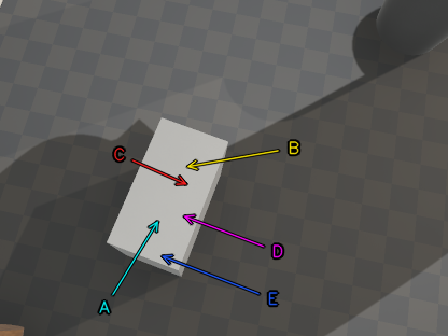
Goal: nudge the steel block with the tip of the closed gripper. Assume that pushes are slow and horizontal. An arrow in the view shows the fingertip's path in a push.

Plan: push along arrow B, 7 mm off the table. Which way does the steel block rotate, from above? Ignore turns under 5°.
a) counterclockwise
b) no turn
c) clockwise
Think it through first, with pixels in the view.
The push goes from (278, 150) to (188, 166).
In the view, it goes mostly left.
The center of mass is at (172, 203). Projected to the push's height, it's at (173, 211).
The push's line passes above the center of mass.
Pushing left, above the center of mass, turns it counterclockwise.
Answer: a
